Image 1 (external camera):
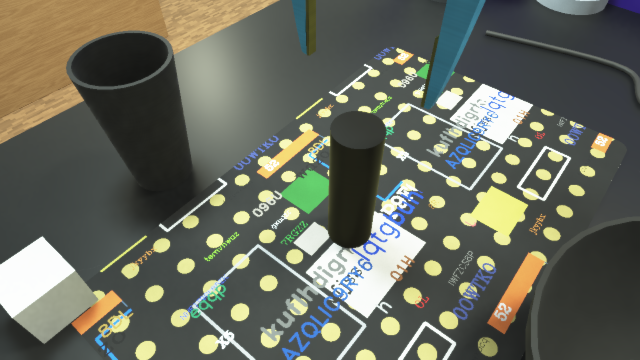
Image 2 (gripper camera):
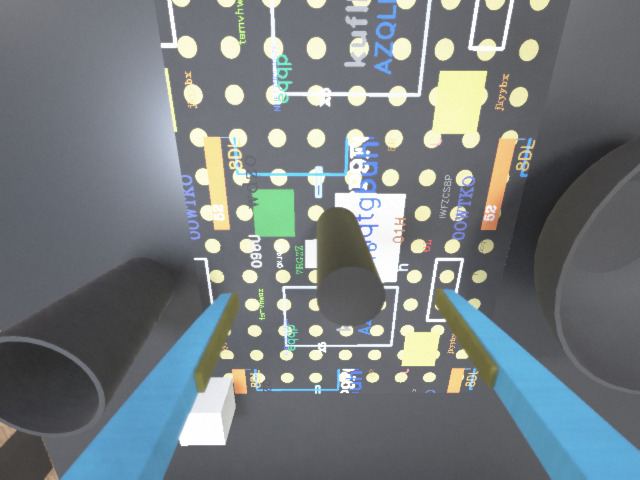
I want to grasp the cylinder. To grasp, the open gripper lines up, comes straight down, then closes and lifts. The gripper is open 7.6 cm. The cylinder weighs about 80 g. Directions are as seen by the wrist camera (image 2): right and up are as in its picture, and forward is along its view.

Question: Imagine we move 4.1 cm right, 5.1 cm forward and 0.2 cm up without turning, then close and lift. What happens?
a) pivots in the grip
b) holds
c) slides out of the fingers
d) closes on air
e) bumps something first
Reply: e

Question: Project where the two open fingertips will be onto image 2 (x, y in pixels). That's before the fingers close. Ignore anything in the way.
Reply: [336, 278] and [474, 275]

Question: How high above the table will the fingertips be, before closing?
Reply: 8.0 cm
